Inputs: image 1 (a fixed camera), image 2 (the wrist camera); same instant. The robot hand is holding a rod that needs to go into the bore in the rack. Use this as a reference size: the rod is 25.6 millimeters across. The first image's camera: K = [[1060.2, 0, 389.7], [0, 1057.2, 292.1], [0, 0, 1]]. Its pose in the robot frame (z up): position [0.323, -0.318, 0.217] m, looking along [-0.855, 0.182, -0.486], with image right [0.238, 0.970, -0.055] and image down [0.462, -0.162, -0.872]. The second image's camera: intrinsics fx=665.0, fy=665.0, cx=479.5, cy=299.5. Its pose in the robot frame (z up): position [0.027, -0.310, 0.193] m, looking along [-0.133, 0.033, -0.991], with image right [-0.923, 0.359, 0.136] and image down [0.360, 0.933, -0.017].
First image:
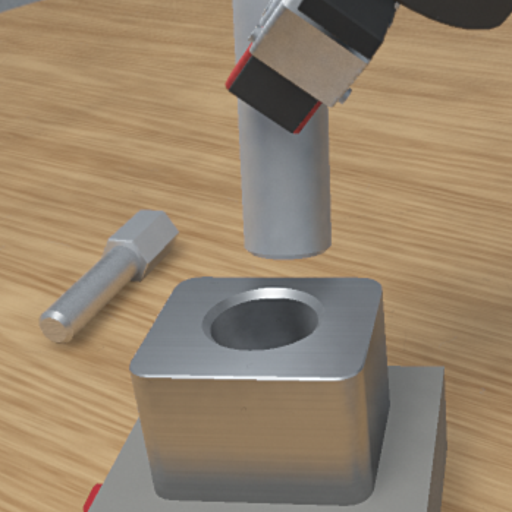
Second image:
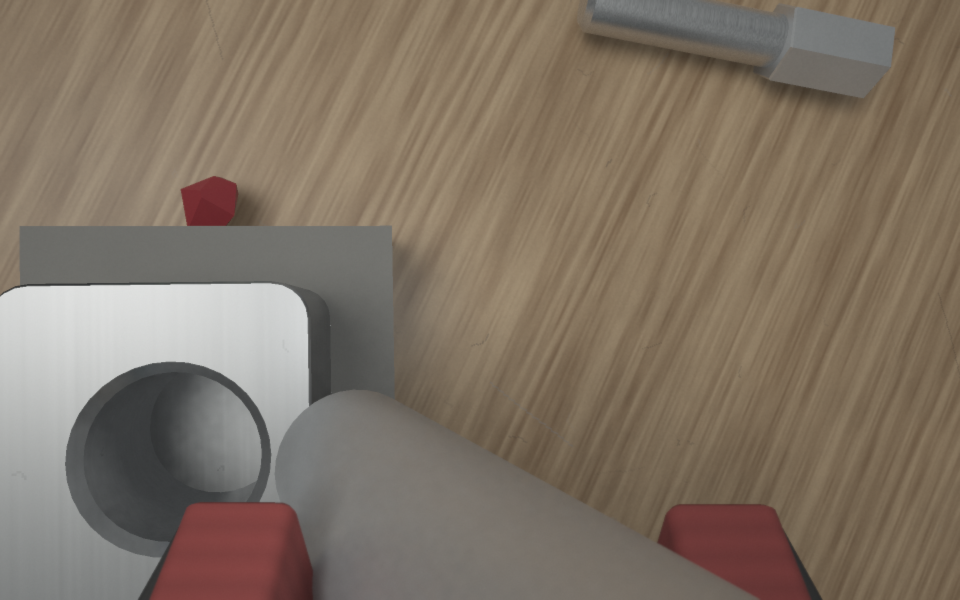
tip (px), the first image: (288, 250)
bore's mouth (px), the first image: (263, 317)
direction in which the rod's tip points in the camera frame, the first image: [0.01, 0.96, 0.27]
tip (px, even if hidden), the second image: (352, 463)
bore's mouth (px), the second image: (170, 459)
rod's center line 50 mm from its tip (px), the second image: (445, 575)
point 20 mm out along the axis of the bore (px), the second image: (124, 490)
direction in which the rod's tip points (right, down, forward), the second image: [-0.37, 0.00, 0.93]
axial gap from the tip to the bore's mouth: 5 mm
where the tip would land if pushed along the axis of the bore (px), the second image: (353, 457)
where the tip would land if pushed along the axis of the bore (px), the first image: (290, 264)

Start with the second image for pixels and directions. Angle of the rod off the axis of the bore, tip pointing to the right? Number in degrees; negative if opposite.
-14

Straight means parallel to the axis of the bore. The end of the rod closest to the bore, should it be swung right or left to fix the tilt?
It should be swung right.

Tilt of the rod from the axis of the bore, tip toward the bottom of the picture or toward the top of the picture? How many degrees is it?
up, 1°

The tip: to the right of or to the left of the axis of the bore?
right

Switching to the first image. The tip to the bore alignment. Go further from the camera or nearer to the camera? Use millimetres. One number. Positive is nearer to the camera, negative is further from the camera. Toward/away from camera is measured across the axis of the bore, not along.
30

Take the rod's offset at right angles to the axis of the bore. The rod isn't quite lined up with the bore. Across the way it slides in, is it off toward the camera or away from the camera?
away
